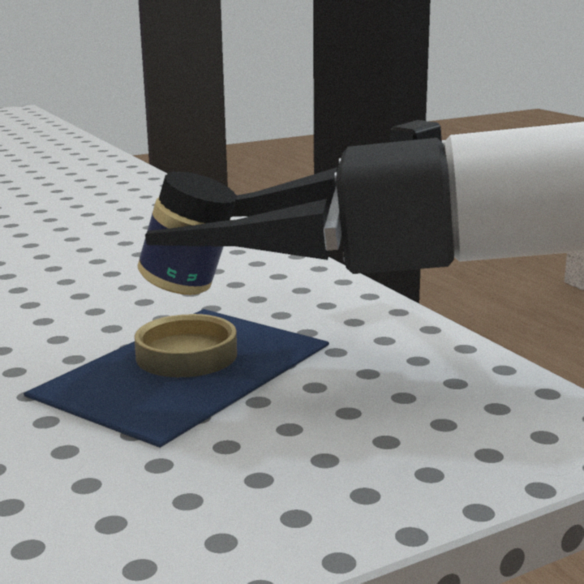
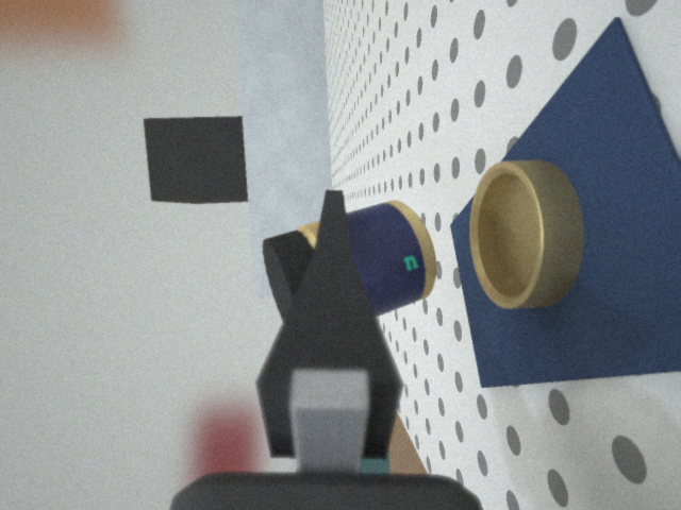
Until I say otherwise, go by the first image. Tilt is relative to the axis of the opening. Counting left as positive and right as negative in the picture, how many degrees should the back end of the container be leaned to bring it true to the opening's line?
18°
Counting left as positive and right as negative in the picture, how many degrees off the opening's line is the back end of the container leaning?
-18°
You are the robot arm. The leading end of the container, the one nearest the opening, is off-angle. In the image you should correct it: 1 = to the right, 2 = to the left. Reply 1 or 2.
1
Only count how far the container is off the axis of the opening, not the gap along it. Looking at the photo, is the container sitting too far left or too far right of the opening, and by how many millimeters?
Too far left, 4.7 mm
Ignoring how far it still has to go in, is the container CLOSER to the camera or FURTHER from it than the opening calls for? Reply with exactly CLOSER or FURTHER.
CLOSER
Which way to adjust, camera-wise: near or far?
Far.
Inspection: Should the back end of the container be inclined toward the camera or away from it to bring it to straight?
The back end should be inclined 6° away from the camera.
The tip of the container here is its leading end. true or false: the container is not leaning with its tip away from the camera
false
